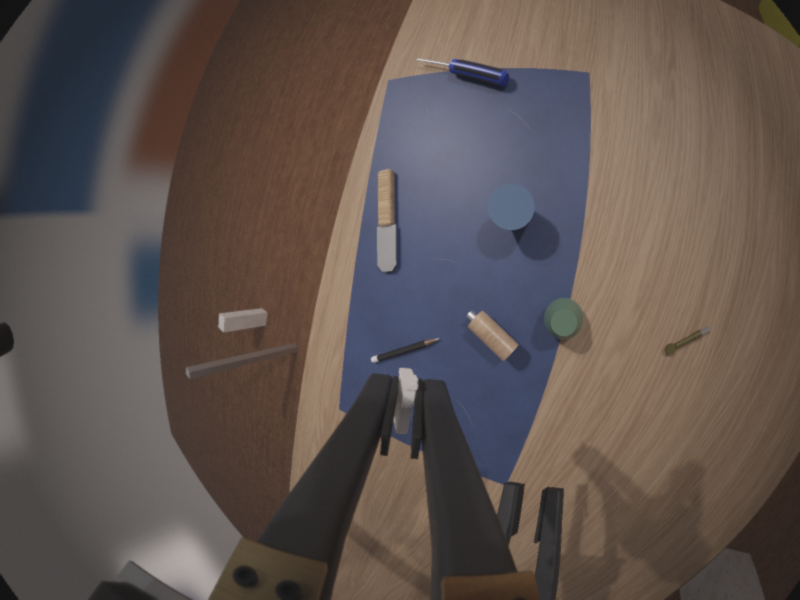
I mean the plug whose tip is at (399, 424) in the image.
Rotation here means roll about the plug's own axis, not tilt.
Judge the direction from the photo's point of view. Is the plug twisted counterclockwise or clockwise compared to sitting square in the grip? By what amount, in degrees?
Counterclockwise, 10 degrees
